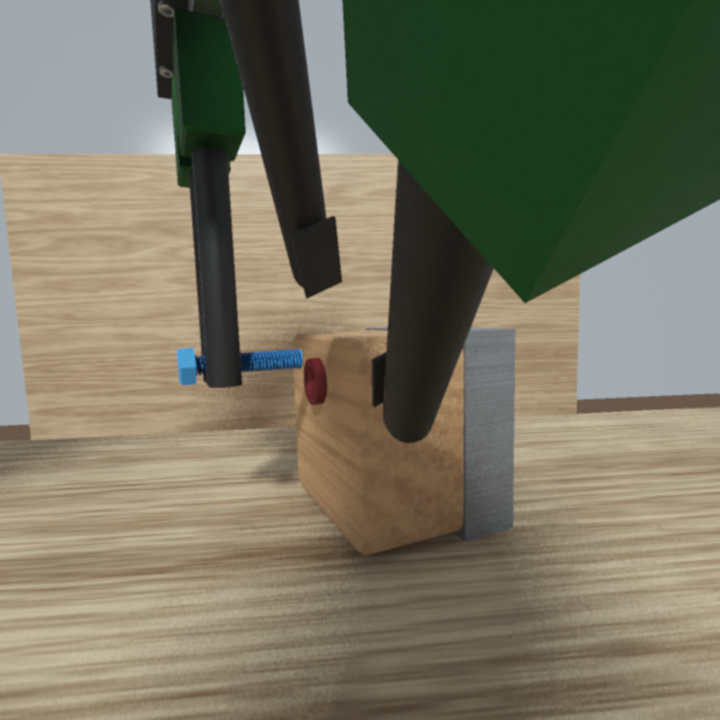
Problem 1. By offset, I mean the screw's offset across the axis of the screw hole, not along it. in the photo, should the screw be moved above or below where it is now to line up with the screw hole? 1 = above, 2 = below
2
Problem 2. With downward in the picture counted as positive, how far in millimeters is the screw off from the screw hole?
-9.3 mm
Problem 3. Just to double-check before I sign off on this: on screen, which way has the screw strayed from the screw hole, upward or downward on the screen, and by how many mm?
Upward, 9.3 mm
